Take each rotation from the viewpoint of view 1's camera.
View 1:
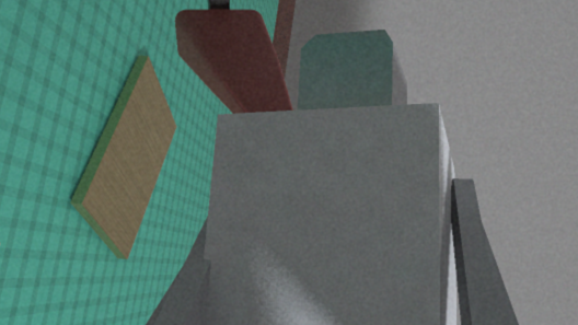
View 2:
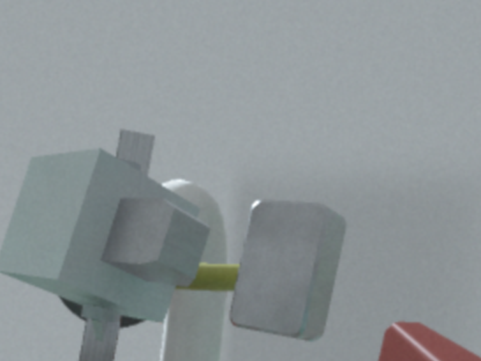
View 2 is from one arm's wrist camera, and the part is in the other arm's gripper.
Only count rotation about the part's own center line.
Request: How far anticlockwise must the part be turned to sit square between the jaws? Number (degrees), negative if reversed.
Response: -9

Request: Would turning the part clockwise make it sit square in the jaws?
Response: yes
